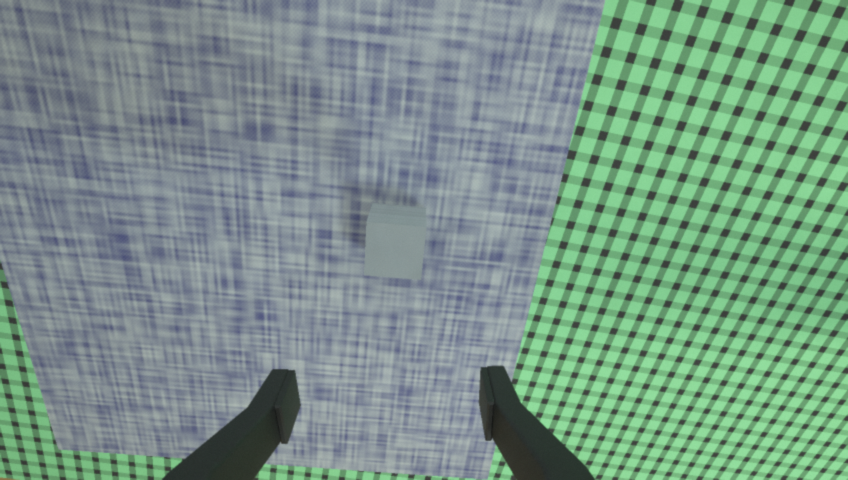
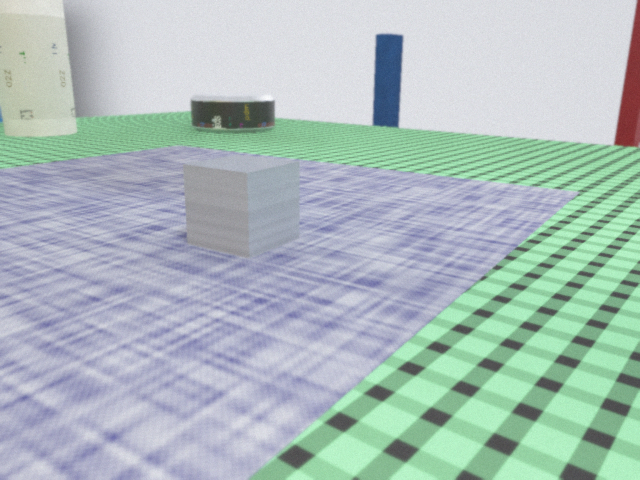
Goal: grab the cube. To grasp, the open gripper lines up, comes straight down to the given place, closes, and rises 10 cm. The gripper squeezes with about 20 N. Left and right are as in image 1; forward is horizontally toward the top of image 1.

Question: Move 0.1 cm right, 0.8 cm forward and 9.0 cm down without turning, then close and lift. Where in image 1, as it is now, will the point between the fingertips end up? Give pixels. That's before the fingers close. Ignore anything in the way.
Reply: [401, 246]

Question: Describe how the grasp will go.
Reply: It's held firmly, and lifts cleanly.
